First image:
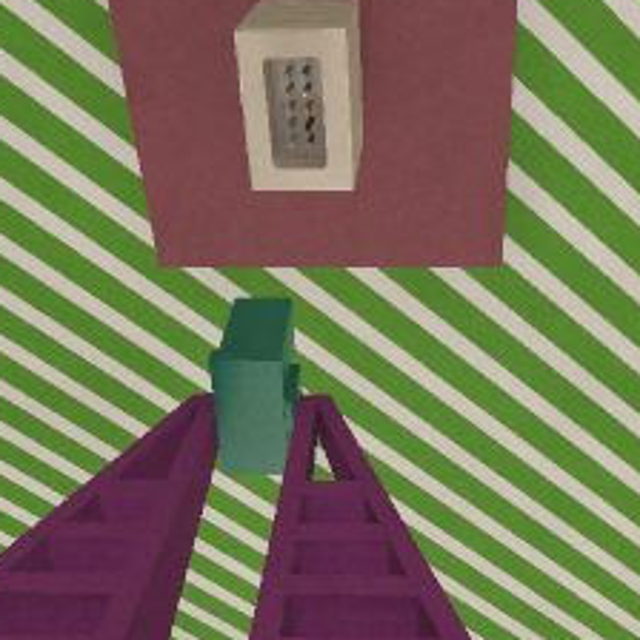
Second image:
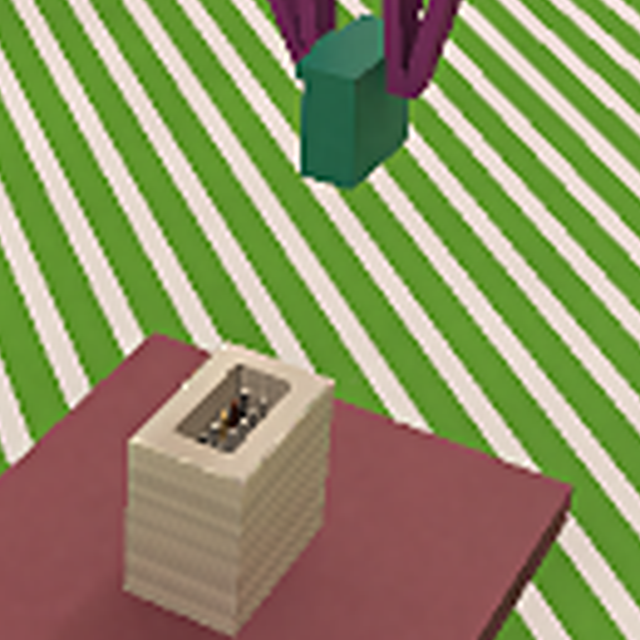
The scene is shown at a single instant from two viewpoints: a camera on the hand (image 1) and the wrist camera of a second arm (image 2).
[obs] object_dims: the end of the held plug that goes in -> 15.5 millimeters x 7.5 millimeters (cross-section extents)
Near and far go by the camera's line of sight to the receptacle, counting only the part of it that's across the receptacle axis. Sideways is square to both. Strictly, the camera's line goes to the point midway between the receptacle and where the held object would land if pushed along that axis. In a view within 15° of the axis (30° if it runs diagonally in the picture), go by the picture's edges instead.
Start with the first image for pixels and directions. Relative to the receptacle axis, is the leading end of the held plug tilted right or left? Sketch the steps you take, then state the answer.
Leading end at [266, 346]
10 mm back along its center line: [256, 392]
If it were straight, that would be at [253, 392]
The difference has a component of 3.3 px right
At about 8.29 px/mm, that's 3.3 / 8.29 = 0.4 mm
Its rear end leans asin(0.4 / 10) = 2° that way, so its leading end points left
So: left
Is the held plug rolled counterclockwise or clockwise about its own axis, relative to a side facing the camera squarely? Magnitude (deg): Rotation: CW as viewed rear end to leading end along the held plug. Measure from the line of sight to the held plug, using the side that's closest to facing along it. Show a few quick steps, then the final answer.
Across its leading end, its midline runs from [238, 346] to [295, 347]
Square to the camera, that would run from [238, 340] to [294, 352]
So it's rolled about 14° counterclockwise
So: counterclockwise, 14°
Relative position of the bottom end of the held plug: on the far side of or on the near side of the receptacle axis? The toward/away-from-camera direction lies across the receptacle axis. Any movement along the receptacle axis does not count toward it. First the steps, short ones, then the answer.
The first image: leading end at [266, 346], receptacle at [296, 115]
The second image: leading end at [354, 158], receptacle at [234, 407]
Let g be the gap along the axis, d the offset away from the first image's camera, and s the offset to the right in the first image
s ≈ 6.6 mm
In the first image it looks 28.8 mm out along the axis: 0.34 g + 0.94 d - 0.08 s = 28.8
In the second image it looks 30.7 mm out along the axis: 0.8 g + 0.39 d + 0.45 s = 30.7
Solving: g = 23.6 mm, d = 22.7 mm
So: far side
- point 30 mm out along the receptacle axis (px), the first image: [258, 202]
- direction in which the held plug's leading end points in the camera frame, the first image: [0.01, -0.53, 0.85]
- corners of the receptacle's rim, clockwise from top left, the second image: [237, 362], [295, 383], [231, 454], [171, 431]
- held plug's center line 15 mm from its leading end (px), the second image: [358, 48]
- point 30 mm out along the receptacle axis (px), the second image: [247, 188]
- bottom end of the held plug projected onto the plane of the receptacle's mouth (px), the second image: [340, 318]
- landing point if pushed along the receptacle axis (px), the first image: [292, 263]
